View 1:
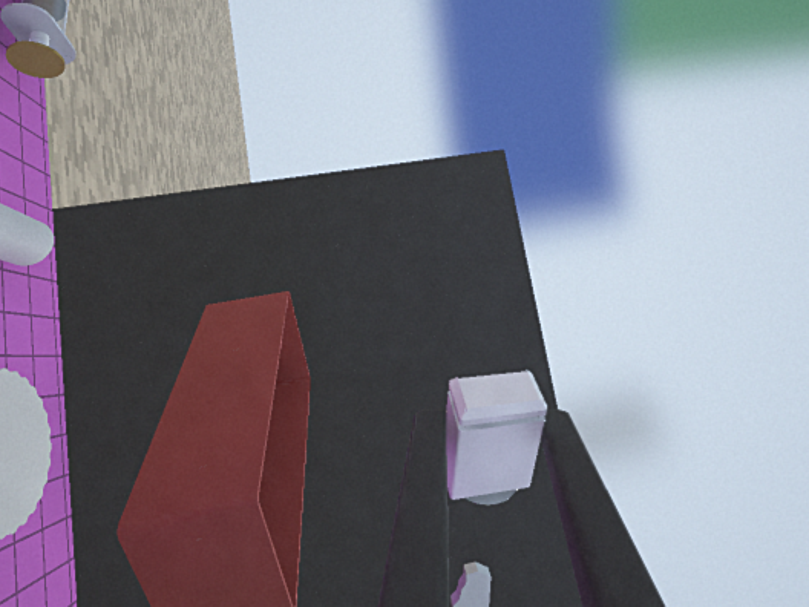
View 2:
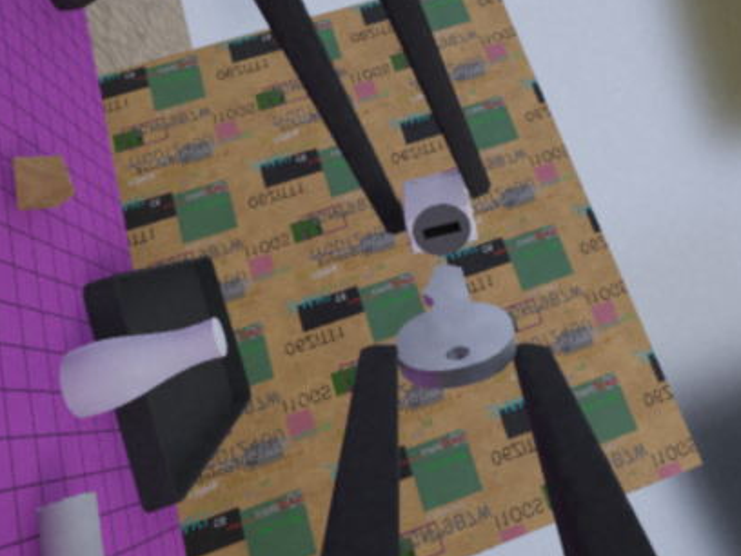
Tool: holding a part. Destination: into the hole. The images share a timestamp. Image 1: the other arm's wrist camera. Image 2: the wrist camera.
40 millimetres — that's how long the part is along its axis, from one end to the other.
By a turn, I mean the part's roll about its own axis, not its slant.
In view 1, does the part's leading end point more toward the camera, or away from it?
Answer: Toward
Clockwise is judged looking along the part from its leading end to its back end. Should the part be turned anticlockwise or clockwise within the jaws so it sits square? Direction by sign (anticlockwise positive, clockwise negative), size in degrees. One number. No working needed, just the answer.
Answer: 12.6
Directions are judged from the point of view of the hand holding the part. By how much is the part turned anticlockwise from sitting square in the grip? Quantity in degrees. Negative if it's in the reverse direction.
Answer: 12.6
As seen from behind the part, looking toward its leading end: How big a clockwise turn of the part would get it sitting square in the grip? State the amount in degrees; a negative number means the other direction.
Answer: 12.6
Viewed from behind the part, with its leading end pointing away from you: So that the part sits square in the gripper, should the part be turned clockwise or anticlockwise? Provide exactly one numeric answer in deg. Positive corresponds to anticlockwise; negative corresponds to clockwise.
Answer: -12.6
